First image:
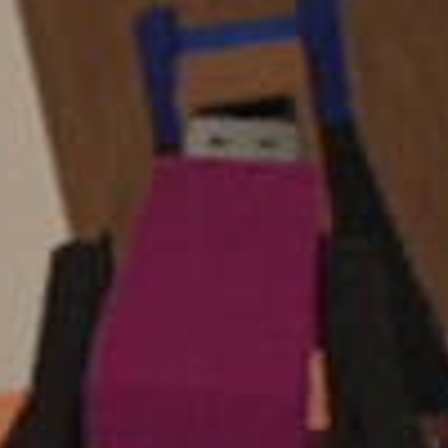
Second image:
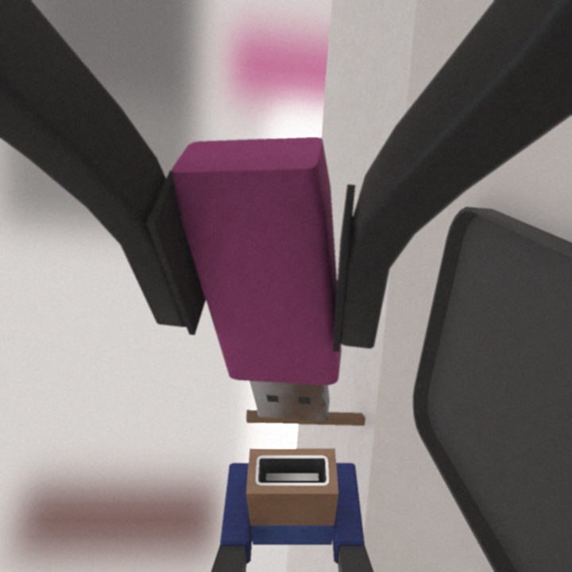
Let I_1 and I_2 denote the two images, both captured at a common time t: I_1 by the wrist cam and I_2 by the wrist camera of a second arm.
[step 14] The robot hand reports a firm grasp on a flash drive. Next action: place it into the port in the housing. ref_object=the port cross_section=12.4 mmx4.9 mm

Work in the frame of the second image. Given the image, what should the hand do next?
Swing the flash drive's rear end 6° to the right, pivoting on its leading end. Twist it 9° anticlockwise, as seen from its rear end. Move the flash drive 0.4 cm nearer to the camera. Then slide it straight in.
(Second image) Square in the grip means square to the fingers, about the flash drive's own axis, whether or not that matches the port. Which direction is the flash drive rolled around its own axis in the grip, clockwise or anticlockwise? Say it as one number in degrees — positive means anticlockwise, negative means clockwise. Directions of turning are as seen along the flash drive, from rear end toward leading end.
0
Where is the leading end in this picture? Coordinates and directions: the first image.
(246, 137)
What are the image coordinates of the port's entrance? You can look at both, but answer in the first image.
(246, 119)
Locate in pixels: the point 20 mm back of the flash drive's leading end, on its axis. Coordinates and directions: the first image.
(229, 232)
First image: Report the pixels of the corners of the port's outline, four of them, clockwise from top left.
(193, 108), (293, 94), (298, 129), (199, 143)
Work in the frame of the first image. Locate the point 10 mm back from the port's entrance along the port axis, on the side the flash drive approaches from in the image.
(248, 157)
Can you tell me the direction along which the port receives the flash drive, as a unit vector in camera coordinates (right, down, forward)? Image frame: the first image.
[0.00, -0.37, 0.93]
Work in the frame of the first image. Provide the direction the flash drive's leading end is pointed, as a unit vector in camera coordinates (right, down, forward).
[0.11, -0.37, 0.92]
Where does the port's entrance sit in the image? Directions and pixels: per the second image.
(292, 470)
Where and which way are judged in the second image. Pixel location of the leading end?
(294, 408)
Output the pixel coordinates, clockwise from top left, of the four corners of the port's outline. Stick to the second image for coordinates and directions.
(259, 458), (325, 458), (326, 483), (257, 483)
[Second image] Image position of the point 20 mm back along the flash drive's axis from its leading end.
(279, 328)
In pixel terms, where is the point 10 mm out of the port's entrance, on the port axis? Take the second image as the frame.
(292, 440)
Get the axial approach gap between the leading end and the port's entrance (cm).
1.3
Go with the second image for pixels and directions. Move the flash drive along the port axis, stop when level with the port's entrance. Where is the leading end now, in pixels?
(294, 449)
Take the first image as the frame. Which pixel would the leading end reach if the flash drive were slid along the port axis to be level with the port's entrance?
(244, 88)
